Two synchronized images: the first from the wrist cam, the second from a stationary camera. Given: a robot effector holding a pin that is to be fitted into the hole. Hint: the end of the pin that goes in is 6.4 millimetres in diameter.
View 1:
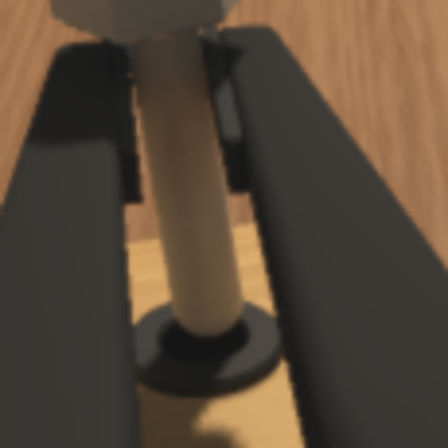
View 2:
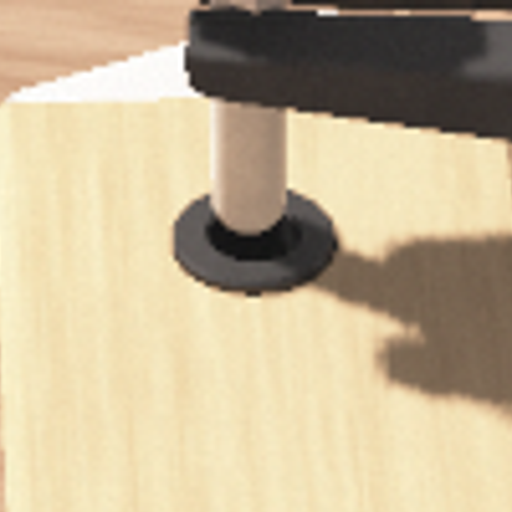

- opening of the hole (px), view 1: [203, 336]
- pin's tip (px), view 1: [212, 329]
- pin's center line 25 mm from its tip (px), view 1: [165, 54]
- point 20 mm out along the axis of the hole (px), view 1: [181, 111]
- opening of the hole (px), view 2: [253, 231]
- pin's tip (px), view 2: [249, 223]
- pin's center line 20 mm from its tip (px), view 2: [249, 38]
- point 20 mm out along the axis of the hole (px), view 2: [251, 35]
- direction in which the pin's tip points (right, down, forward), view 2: [-0.05, 0.60, 0.80]
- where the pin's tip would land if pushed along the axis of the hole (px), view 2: [249, 224]
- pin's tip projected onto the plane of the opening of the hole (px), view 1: [212, 332]
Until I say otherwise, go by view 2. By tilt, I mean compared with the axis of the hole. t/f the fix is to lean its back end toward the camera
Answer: false
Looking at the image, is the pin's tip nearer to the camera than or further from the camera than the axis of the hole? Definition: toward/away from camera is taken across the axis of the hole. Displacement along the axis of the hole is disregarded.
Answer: further
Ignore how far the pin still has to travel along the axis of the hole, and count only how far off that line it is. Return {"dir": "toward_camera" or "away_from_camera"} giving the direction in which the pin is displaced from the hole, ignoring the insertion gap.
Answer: {"dir": "away_from_camera"}
